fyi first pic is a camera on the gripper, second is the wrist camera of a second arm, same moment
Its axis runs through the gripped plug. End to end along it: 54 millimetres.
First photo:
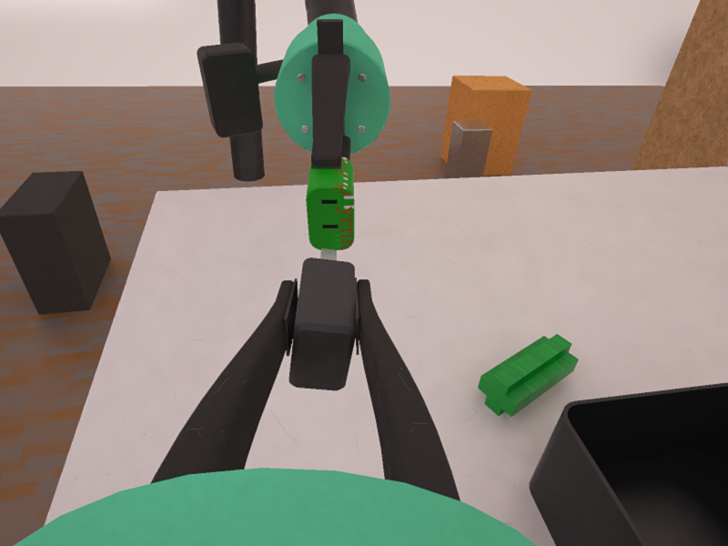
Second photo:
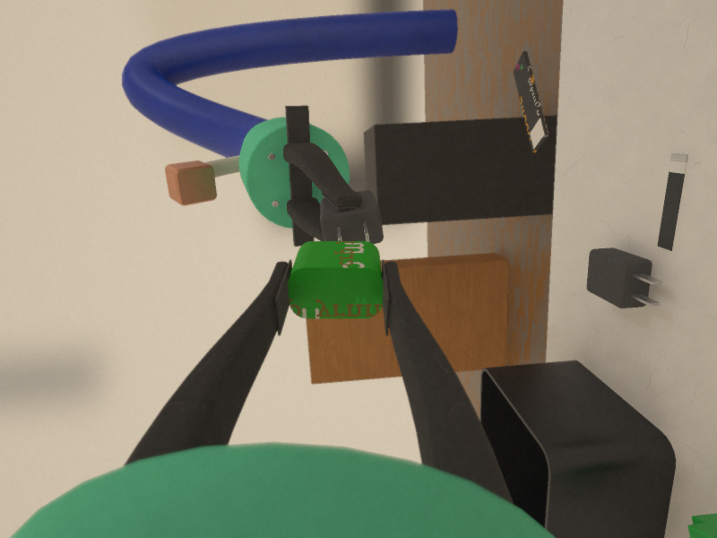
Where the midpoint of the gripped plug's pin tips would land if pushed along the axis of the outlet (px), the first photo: (328, 232)
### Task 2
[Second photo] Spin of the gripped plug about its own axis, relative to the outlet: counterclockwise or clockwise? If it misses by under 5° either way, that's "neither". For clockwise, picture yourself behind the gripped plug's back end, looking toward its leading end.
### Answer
Clockwise
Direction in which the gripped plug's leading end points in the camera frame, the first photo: [-0.03, -0.60, 0.80]
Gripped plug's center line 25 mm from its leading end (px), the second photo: (351, 225)
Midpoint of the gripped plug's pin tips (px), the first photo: (327, 263)
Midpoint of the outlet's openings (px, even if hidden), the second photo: (330, 263)
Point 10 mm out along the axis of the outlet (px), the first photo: (329, 227)
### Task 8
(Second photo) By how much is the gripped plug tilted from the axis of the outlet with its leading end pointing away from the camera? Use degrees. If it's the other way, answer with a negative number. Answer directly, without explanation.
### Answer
0.0
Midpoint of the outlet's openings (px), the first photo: (329, 214)
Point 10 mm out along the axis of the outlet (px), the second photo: (331, 254)
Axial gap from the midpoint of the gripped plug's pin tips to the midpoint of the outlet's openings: 21.7 mm
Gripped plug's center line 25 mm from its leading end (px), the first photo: (324, 302)
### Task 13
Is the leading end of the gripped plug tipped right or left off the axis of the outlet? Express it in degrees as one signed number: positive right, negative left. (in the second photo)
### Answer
3.6
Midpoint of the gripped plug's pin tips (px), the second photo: (354, 242)
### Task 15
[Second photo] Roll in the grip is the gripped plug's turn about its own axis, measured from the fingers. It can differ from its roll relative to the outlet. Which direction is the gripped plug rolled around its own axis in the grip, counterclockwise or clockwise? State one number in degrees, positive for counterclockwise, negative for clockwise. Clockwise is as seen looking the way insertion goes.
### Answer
-8.8
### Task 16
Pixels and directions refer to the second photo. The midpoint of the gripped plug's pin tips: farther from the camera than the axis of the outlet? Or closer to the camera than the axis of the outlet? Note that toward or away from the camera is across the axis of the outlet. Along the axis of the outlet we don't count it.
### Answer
Closer
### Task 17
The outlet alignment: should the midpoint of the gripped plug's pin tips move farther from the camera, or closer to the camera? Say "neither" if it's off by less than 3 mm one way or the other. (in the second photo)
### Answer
neither
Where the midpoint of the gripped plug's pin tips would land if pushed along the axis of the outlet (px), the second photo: (353, 260)
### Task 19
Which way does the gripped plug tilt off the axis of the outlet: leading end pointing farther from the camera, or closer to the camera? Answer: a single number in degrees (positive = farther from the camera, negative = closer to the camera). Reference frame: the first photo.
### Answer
3.6
